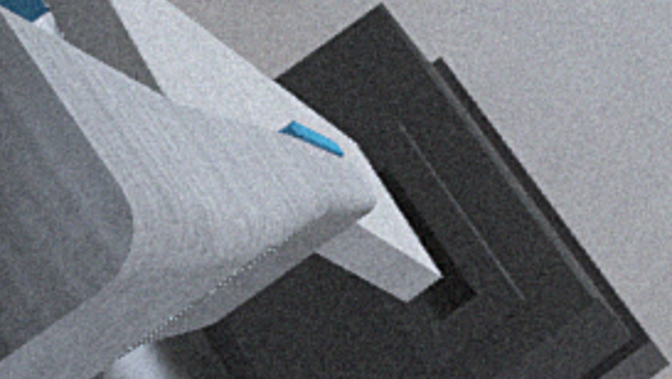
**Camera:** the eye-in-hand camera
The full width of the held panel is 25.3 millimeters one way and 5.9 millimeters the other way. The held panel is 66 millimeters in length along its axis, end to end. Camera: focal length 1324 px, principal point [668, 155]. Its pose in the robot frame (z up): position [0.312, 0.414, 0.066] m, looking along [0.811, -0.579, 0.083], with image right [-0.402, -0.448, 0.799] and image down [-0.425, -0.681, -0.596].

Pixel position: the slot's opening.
[412, 241]
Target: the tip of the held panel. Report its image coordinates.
[381, 221]
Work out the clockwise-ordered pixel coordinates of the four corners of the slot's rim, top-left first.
[351, 191], [387, 165], [476, 294], [439, 322]
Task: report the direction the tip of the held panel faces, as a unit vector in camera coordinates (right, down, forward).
[0.22, 0.32, 0.92]
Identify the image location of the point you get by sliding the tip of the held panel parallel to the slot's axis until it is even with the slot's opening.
[414, 247]
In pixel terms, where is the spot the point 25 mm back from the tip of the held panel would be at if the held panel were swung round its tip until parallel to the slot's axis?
[312, 166]
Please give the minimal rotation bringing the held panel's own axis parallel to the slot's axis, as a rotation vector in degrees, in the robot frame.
[3, 2, 3]
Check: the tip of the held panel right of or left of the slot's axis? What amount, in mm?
0.3 mm right
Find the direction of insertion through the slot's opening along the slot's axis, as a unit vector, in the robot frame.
[0.57, -0.82, 0.00]
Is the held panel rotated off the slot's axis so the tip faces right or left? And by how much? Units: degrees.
4° right
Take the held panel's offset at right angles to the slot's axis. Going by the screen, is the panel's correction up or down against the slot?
The correction is up on the screen.
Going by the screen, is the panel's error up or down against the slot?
The error is down on the screen.
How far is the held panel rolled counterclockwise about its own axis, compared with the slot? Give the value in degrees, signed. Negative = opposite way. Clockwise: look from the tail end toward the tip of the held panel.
-1
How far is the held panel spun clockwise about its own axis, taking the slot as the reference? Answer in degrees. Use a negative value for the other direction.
1
